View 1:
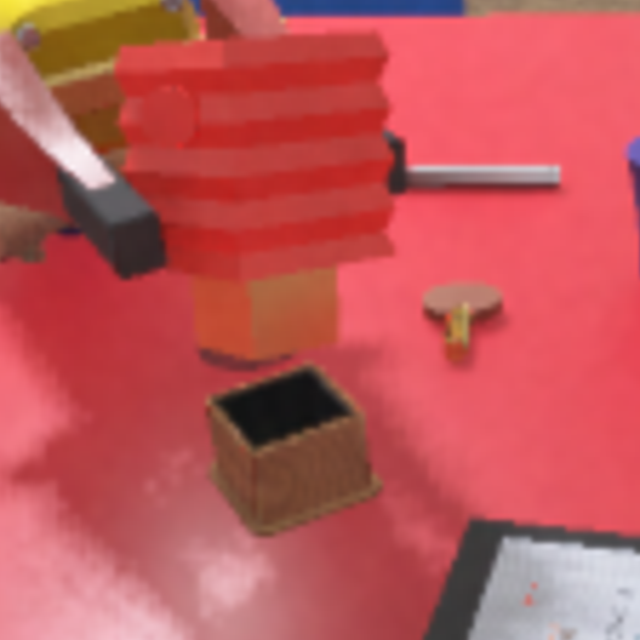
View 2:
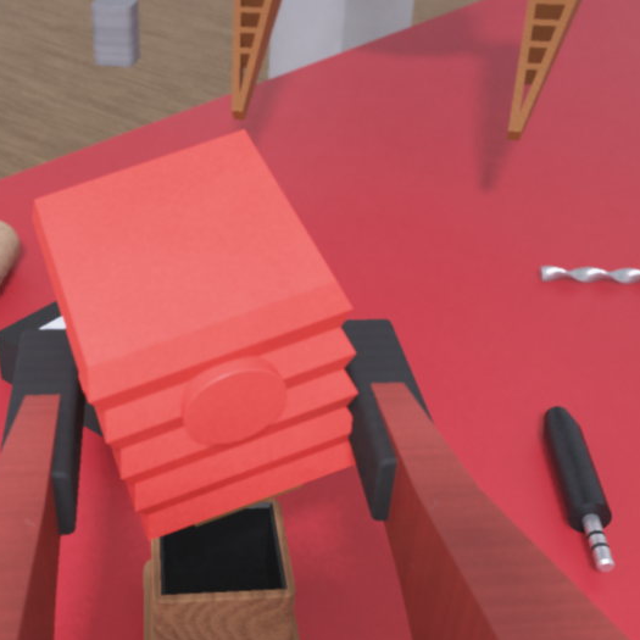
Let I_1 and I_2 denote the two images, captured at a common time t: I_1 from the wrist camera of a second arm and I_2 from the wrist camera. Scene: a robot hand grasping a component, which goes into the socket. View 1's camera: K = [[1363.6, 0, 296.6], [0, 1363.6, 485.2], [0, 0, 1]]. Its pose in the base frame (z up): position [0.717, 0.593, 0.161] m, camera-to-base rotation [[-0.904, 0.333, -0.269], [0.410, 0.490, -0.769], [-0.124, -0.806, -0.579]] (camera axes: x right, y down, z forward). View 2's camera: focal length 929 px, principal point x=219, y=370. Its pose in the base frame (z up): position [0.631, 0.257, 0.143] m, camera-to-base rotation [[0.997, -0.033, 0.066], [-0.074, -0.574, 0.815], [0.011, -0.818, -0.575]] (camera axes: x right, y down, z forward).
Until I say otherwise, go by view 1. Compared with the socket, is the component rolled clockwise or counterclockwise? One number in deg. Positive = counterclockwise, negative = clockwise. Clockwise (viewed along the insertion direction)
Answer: 13.2
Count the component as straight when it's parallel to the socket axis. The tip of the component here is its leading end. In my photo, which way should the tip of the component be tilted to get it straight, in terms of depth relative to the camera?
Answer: Away from the camera
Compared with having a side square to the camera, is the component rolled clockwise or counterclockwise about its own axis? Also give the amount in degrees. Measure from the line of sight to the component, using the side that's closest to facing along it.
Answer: counterclockwise, 33.9°
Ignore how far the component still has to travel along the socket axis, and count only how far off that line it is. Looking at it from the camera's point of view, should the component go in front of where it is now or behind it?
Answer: behind
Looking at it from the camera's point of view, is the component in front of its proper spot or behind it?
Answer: front
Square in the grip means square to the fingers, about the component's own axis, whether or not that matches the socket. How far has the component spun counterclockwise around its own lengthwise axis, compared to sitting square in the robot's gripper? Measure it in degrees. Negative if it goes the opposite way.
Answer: 14.5
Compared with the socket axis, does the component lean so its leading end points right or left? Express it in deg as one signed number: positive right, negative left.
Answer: -4.8
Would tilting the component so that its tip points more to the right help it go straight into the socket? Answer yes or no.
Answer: yes
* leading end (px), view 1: x=268, y=345
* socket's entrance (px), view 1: x=282, y=406
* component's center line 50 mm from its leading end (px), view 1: x=249, y=67
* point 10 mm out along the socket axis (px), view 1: x=275, y=362
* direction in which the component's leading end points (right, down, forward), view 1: [0.06, 0.95, 0.31]
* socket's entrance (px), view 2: x=219, y=546
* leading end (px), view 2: x=231, y=465
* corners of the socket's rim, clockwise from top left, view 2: x=162, y=509, x=269, y=504, x=282, y=586, x=165, y=592
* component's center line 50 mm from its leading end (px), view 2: x=180, y=263
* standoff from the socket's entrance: 16.3 mm
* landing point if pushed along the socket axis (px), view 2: x=229, y=531
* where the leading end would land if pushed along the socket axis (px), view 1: x=279, y=417
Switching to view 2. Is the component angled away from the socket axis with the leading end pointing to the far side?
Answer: yes
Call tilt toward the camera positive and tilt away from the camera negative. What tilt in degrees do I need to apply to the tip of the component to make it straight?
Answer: +15.9°
